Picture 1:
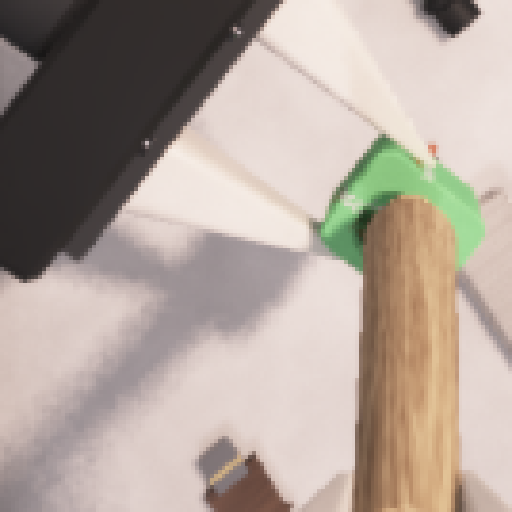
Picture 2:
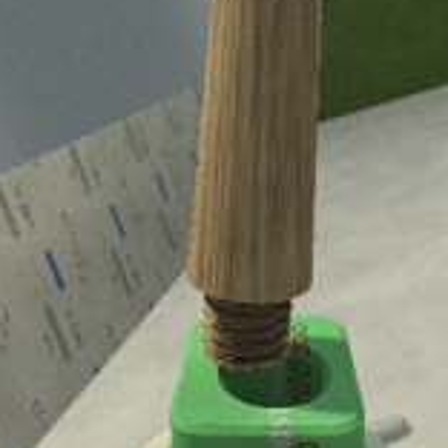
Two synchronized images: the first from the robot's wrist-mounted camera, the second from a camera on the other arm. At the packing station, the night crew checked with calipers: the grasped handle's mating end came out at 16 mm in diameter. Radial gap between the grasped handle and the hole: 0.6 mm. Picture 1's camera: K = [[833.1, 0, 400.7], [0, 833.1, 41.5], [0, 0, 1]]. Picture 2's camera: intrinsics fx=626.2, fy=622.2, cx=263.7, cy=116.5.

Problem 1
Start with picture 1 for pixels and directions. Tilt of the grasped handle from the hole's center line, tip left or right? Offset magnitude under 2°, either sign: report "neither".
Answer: neither

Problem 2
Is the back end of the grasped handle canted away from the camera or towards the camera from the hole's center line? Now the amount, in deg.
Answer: 4° away

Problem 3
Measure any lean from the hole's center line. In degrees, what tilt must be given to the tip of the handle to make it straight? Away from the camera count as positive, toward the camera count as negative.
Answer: +4°

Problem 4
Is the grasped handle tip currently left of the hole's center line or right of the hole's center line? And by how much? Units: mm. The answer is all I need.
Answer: 5.1 mm right

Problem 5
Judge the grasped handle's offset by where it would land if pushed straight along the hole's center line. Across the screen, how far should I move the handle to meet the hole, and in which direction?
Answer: 5.1 mm to the left

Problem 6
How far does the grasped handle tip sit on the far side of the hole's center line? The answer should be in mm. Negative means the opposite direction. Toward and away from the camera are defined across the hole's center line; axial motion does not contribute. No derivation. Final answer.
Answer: -2.7
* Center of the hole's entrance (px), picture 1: (389, 229)
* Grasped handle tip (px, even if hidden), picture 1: (410, 222)
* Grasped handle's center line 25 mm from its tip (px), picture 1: (409, 263)
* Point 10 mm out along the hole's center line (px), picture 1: (388, 241)
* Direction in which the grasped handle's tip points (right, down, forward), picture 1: [0.02, -0.14, 0.99]
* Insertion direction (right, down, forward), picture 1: [0.01, -0.07, 1.00]
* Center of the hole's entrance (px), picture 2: (274, 371)
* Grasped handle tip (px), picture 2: (245, 348)
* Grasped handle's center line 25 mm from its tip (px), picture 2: (253, 213)
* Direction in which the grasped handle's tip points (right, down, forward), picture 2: [-0.06, 0.99, 0.14]
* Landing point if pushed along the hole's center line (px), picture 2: (245, 363)
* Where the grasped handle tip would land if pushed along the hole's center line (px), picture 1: (410, 219)

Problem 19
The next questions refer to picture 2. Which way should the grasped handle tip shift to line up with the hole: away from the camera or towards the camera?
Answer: Towards

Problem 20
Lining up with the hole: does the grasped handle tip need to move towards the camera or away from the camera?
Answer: Towards
